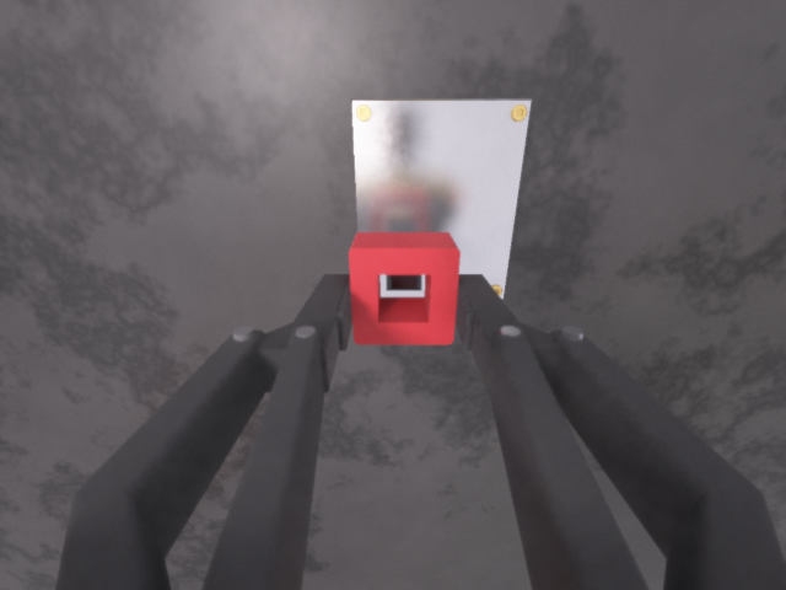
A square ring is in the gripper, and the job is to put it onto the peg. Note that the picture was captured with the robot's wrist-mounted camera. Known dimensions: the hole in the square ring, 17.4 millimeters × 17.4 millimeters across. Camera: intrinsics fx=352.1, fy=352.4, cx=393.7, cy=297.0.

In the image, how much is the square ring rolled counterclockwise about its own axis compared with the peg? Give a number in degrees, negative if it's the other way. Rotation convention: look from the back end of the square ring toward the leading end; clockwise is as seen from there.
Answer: 0.0
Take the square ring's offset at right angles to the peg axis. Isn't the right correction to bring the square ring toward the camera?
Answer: No
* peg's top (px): [404, 275]
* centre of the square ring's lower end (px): [402, 276]
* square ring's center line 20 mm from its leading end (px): [404, 298]
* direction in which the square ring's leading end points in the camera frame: [0.00, -0.42, 0.91]
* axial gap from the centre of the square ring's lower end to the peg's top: 3.6 mm
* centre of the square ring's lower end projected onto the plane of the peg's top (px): [402, 273]
